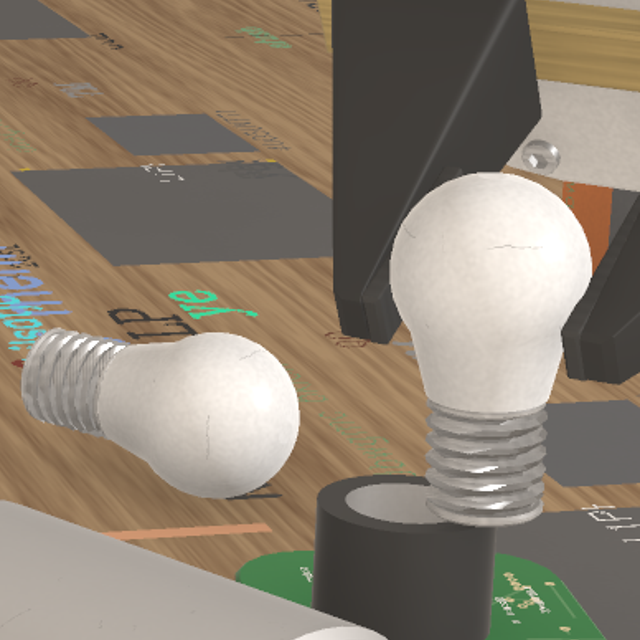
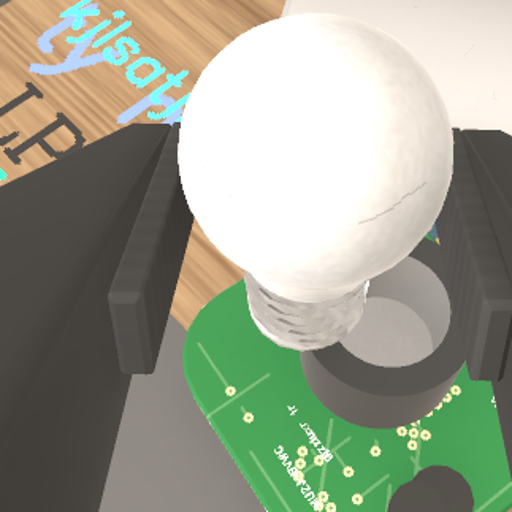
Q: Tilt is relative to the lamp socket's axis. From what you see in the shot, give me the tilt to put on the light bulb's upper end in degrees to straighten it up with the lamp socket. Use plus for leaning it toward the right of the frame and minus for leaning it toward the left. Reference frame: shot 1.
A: 2°

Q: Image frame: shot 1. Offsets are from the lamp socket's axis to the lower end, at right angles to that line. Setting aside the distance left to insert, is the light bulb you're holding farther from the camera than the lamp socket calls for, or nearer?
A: Nearer

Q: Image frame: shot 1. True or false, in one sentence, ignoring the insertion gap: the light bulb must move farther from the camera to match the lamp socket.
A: True, it must move farther from the camera.

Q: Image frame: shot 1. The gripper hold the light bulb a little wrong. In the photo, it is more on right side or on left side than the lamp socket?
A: Right side
